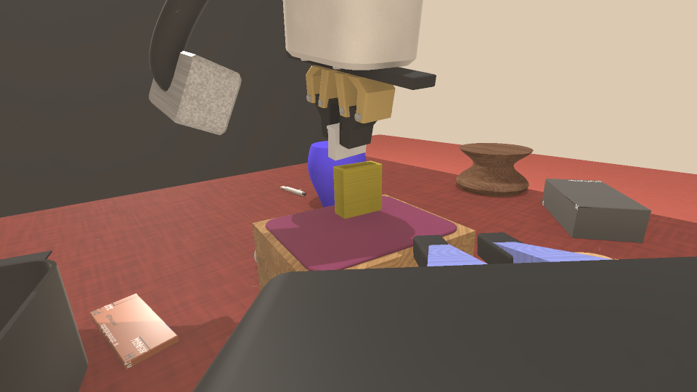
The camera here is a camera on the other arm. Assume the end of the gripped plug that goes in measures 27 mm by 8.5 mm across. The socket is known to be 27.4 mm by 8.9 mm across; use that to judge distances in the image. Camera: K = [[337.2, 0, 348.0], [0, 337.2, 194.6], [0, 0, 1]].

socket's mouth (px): (358, 165)
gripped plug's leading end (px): (347, 154)
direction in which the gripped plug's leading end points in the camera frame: [-0.02, 0.87, 0.49]
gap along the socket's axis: 9 mm
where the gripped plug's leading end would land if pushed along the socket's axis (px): (347, 166)
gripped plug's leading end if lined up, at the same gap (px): (357, 153)

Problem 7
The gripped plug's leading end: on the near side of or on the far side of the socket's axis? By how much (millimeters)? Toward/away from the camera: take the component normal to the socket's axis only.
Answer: Can't tell exactly from this view: somewhere between 12 mm to the near side and 3 mm to the far side. A closer look or another angle would help.

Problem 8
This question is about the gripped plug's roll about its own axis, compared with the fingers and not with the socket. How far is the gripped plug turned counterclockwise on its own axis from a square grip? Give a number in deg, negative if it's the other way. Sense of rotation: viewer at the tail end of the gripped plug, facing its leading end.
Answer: 0

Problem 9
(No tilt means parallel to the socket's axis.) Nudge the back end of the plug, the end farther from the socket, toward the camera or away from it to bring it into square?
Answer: Away from it

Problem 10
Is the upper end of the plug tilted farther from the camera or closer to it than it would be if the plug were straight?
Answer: closer
